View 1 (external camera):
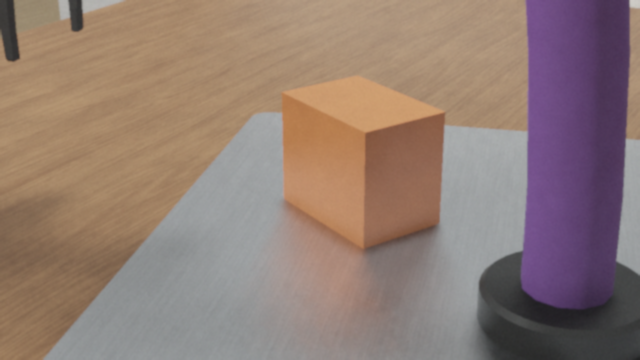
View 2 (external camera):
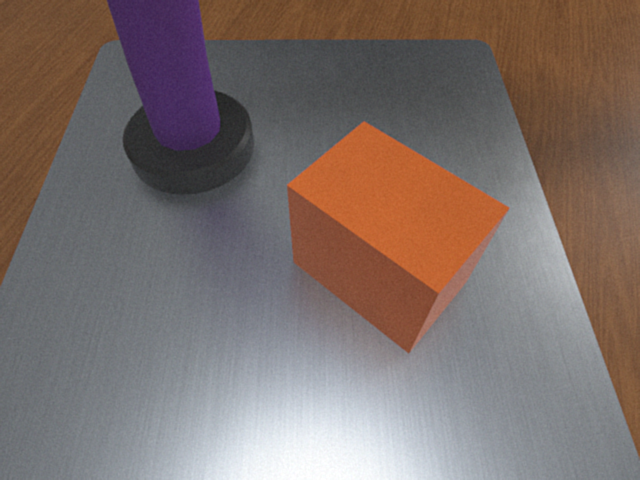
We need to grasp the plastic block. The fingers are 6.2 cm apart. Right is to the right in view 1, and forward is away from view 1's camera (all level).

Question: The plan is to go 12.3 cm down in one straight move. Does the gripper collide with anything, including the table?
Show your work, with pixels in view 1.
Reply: Path of the gripper's tip: (47, 44) to (68, 228)
Height above the table: 11.1 cm to -1.2 cm
After 11.1 cm, a finger hits the table at (36, 232).
Answer: Yes
